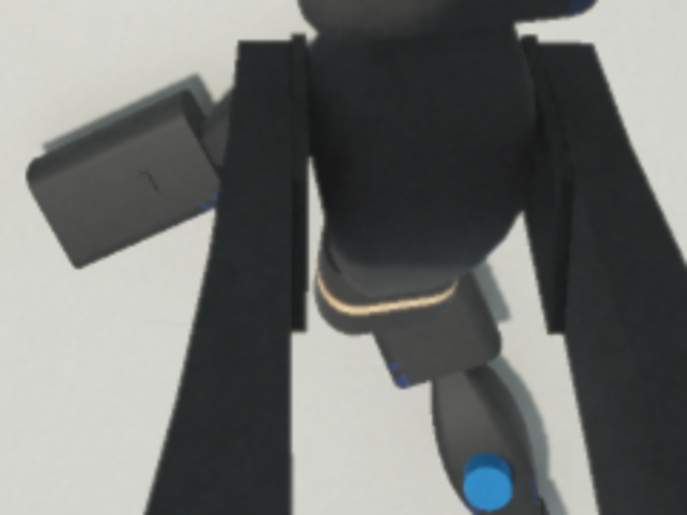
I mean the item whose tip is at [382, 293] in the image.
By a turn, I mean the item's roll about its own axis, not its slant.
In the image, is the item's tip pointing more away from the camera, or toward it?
Away
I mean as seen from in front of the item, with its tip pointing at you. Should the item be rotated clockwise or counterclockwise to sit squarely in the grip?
Counterclockwise
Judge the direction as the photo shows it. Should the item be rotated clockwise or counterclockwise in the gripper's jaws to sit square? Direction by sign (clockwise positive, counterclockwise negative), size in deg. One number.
11
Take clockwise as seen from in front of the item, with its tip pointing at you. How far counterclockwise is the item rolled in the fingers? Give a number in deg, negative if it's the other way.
-11
